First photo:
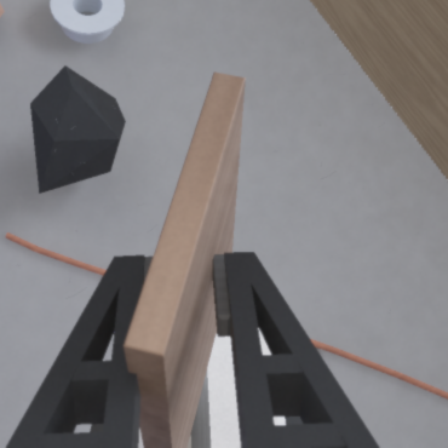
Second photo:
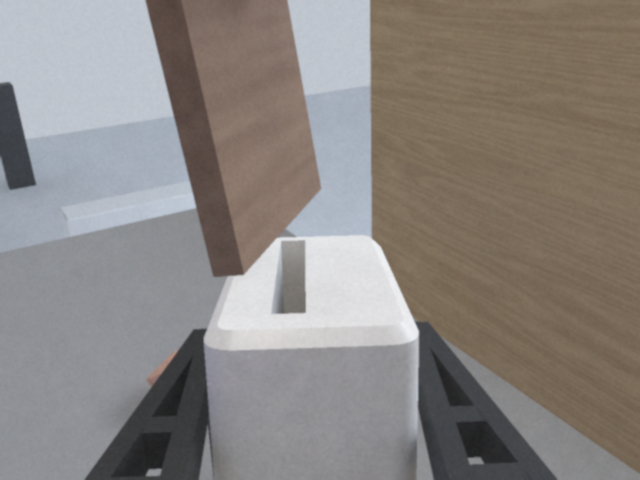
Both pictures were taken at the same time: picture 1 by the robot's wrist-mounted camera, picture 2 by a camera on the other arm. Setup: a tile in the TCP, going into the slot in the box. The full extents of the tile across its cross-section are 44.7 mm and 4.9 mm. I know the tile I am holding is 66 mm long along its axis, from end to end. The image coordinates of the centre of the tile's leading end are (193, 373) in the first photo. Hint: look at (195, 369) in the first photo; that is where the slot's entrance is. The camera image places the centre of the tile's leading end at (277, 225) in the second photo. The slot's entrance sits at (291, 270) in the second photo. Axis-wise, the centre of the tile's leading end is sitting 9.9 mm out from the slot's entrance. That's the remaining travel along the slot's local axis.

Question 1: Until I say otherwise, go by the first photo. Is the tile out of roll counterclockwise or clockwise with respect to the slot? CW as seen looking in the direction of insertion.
Clockwise

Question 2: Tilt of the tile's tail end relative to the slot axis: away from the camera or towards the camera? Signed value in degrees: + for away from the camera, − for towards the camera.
-6

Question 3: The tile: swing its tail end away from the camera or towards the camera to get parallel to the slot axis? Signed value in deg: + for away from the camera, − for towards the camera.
6

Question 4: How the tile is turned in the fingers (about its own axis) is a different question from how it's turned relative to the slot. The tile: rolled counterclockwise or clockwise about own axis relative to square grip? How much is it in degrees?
16° clockwise

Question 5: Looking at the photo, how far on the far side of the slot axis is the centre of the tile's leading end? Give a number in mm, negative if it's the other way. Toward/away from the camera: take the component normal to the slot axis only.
-6
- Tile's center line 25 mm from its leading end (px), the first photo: (193, 322)
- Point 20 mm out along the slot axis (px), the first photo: (210, 325)
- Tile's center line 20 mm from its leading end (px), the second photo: (253, 111)
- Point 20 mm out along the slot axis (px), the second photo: (287, 163)
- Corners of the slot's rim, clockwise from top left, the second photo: (280, 240), (305, 240), (305, 313), (270, 314)
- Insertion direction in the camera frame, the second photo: [0.02, 0.97, 0.25]
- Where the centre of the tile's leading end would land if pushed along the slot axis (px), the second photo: (279, 279)
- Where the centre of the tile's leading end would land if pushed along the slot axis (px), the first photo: (186, 393)

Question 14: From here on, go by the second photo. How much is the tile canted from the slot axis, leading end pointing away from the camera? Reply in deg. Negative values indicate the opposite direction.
3

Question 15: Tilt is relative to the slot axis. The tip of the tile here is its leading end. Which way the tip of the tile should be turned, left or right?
It should be turned to the left.

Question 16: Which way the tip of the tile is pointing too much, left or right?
It points too much to the right.
